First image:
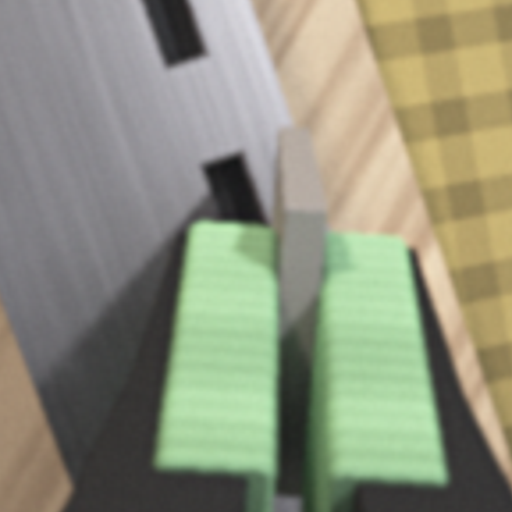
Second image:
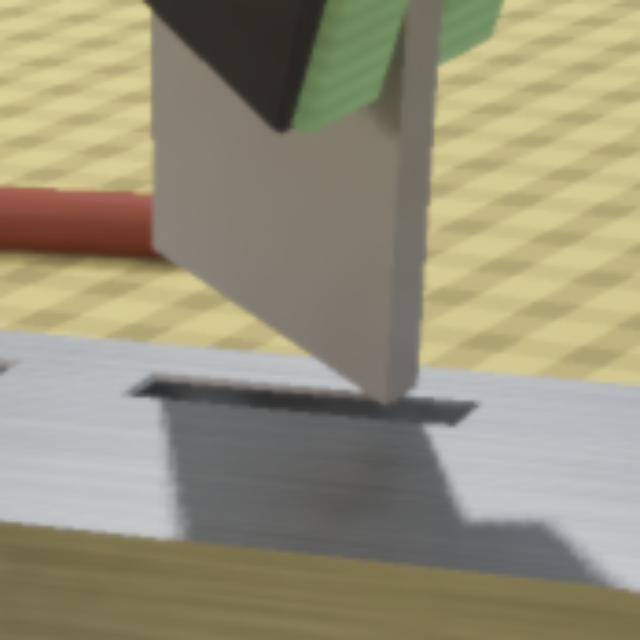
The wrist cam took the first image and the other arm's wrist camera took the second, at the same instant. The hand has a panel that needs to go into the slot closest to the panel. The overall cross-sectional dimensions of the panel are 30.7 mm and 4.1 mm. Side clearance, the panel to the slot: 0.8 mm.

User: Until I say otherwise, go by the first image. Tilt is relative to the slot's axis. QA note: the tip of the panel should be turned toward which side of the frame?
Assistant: Left

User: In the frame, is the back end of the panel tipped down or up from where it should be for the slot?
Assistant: down

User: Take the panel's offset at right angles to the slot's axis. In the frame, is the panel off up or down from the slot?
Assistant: up

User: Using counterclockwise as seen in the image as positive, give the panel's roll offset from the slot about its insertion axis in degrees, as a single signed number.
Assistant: -22.3

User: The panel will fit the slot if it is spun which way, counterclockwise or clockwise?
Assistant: counterclockwise

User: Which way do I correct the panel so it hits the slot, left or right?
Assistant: left

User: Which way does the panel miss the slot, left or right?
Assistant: right
